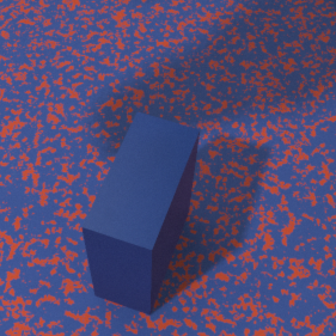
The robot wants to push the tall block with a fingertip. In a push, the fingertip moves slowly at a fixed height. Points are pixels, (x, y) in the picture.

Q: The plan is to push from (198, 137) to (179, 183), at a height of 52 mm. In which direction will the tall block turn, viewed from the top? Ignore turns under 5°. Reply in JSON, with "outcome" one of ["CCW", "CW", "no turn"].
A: {"outcome": "CW"}
